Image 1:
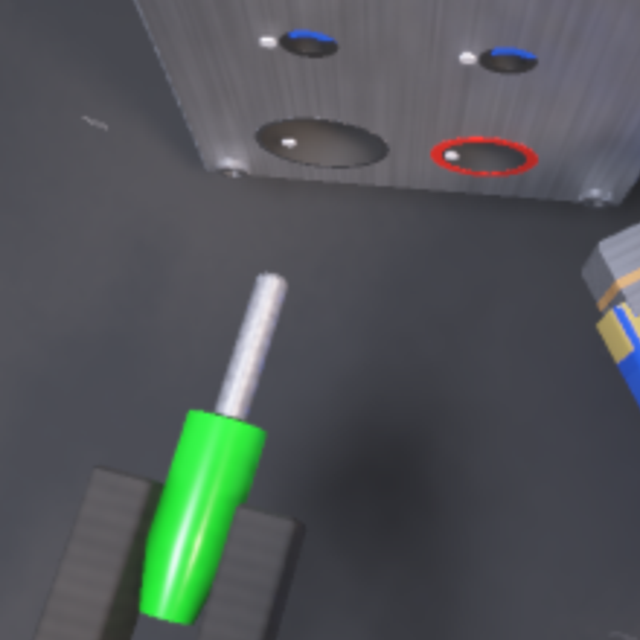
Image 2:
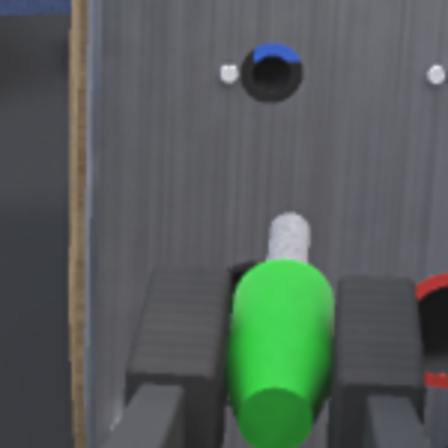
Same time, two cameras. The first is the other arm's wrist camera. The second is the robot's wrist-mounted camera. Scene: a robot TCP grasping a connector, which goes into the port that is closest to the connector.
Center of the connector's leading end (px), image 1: (274, 276)
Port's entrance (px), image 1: (308, 44)
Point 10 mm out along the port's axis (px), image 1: (299, 116)
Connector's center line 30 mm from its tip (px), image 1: (194, 528)
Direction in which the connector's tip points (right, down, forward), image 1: [0.24, -0.89, 0.38]
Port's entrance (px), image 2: (271, 73)
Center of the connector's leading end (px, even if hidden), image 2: (290, 228)
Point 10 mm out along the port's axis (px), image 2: (283, 101)
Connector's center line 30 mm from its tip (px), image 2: (279, 365)
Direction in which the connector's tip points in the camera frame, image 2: [-0.04, -0.34, 0.94]
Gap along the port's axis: 28.3 mm
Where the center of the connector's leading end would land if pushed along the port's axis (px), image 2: (256, 134)
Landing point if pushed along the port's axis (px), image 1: (301, 69)

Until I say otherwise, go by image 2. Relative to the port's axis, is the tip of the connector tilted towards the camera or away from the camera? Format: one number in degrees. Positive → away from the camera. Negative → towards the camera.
3.9

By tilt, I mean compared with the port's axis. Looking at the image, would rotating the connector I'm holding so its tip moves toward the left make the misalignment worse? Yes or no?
No

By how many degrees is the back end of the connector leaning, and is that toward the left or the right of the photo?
9.2°, toward the left.

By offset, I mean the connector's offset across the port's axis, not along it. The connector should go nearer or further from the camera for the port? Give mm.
Nearer, 6.6 mm.

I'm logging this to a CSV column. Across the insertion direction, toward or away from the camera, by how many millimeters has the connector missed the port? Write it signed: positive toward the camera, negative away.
-6.6
